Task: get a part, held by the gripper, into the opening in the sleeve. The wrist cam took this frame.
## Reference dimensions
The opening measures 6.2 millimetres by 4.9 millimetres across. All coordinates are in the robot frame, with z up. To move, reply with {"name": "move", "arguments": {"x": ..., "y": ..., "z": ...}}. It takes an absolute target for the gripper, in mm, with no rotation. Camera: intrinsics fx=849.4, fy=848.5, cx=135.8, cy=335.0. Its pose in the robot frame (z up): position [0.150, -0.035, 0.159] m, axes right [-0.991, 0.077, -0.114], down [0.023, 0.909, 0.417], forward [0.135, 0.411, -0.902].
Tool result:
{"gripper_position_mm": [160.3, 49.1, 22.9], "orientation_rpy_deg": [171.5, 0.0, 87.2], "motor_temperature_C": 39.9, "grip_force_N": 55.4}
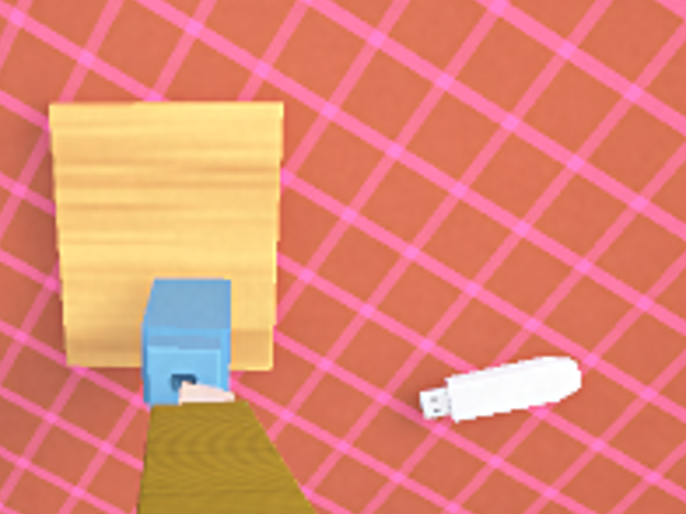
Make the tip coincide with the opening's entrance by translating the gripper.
{"name": "move", "arguments": {"x": 165.3, "y": 48.8, "z": 18.9}}
